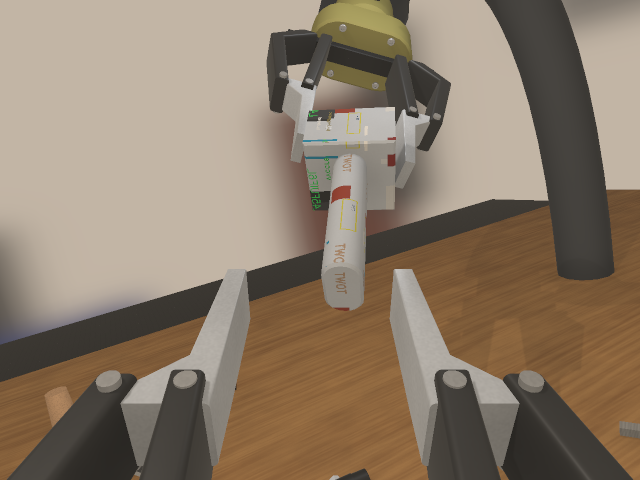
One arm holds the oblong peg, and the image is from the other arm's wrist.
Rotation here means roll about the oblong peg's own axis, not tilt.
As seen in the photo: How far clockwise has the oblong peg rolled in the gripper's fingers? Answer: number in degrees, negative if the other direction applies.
-19
